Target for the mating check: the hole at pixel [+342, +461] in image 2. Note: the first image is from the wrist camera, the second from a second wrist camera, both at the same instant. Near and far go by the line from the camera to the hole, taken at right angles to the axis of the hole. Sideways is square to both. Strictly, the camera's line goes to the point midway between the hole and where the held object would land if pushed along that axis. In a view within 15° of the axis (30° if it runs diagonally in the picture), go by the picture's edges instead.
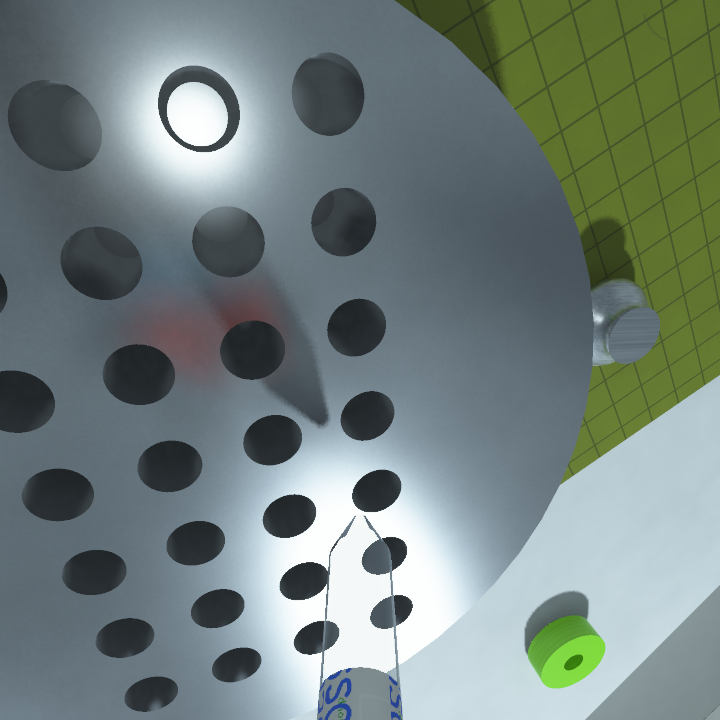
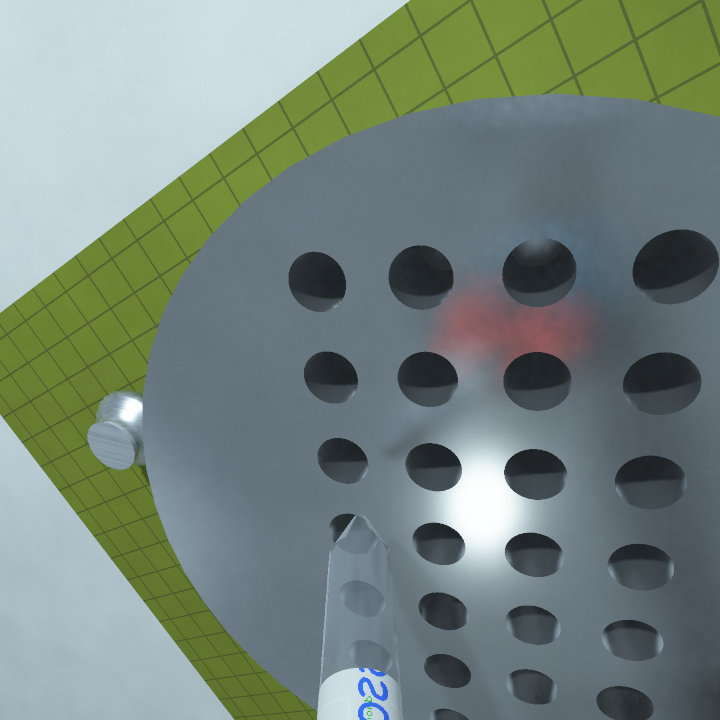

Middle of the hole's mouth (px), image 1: (377, 491)
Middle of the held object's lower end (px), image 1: (359, 519)
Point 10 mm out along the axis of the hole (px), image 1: (387, 511)
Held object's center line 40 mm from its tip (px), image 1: (359, 650)
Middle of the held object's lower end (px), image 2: (360, 519)
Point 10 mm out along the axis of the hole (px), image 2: (331, 480)
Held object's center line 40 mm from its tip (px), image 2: (360, 651)
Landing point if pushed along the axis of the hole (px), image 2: (375, 483)
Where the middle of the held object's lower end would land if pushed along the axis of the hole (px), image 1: (344, 482)
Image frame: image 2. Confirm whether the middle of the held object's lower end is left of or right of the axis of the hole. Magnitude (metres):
Right, 0.0122 m
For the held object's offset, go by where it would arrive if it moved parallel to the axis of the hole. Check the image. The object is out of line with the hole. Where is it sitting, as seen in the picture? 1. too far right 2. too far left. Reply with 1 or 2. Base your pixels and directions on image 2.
1
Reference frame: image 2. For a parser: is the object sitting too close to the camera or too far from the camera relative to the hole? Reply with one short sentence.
It is too far from the camera.
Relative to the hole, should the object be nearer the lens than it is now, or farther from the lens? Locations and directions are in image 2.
Nearer
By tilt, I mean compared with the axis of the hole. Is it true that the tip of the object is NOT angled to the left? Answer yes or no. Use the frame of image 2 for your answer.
no
